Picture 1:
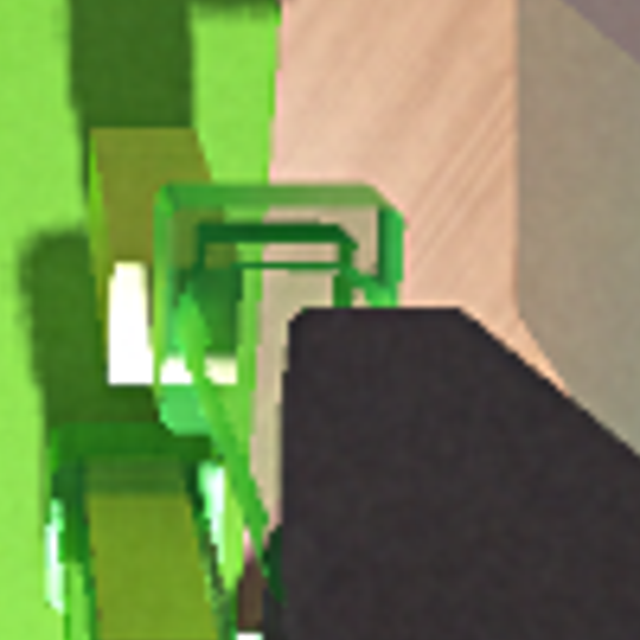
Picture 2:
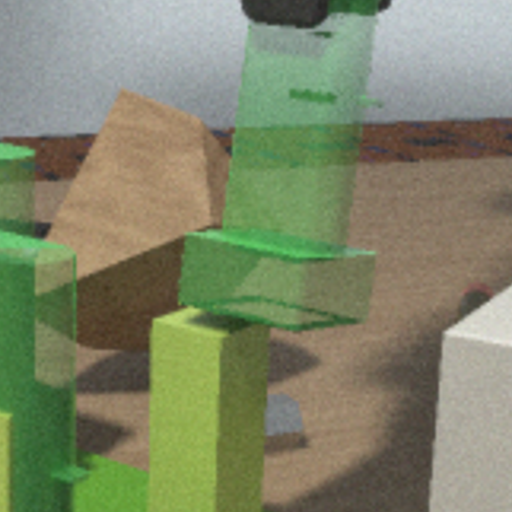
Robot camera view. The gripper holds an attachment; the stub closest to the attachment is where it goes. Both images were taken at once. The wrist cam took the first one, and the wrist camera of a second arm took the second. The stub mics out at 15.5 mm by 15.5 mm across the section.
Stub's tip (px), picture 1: [175, 325]
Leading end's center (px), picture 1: [263, 291]
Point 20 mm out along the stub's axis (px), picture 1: [194, 402]
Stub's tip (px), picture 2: [211, 319]
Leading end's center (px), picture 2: [273, 312]
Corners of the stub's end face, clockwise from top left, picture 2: [152, 320], [203, 302], [270, 318], [220, 337]
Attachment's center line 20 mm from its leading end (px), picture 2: [288, 204]
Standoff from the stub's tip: 2.1 mm
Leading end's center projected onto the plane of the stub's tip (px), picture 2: [273, 323]
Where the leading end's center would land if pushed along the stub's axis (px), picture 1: [260, 283]
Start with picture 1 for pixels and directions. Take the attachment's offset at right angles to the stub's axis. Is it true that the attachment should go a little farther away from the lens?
Yes
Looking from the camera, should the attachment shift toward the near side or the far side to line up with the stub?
Far side
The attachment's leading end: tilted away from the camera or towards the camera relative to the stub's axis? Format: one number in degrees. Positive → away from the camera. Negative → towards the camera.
+8
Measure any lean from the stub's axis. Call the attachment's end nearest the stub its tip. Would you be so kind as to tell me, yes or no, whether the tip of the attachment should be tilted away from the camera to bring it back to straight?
No
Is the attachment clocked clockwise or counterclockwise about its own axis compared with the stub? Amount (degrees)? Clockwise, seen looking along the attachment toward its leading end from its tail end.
0 degrees
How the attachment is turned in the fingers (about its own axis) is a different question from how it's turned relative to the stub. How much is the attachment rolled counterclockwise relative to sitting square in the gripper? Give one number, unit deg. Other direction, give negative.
0
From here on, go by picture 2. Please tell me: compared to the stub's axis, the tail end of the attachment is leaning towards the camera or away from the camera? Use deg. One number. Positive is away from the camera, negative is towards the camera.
+7
